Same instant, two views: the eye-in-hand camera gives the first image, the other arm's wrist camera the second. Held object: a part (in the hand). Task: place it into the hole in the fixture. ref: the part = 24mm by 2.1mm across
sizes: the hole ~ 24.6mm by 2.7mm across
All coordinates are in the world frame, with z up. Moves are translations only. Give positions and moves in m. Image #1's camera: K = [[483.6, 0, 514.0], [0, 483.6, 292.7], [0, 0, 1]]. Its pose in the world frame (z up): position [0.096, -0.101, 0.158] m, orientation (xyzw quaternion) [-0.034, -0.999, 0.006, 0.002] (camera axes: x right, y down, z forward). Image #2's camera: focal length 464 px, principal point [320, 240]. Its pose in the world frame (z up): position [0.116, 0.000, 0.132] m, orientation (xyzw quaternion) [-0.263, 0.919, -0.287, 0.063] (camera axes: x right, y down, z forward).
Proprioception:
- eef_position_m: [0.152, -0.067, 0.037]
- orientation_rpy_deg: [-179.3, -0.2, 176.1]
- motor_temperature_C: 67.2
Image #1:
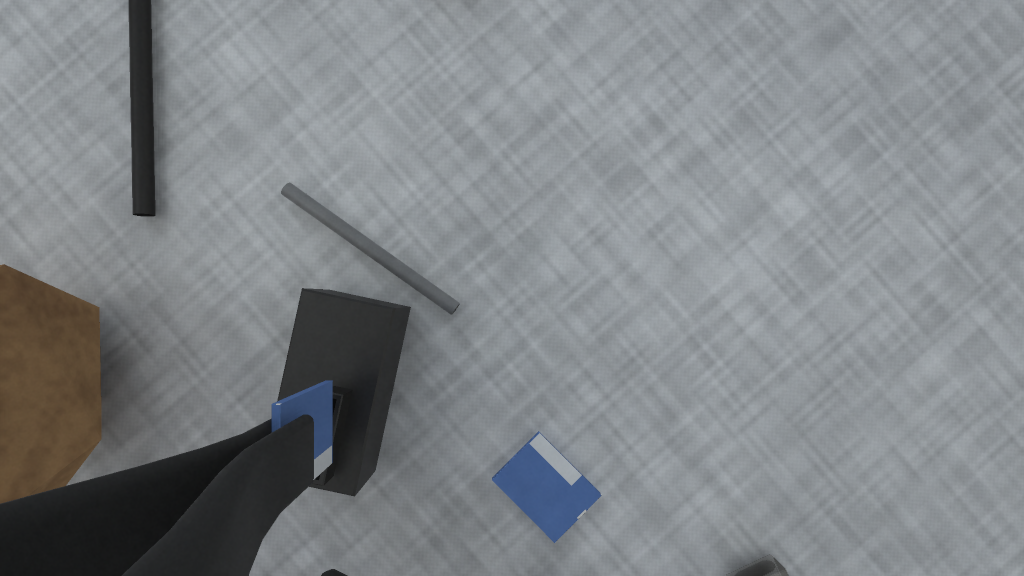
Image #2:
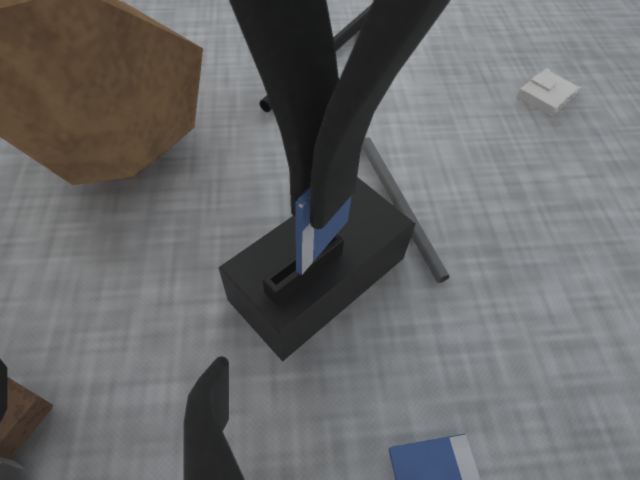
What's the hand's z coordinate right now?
0.037
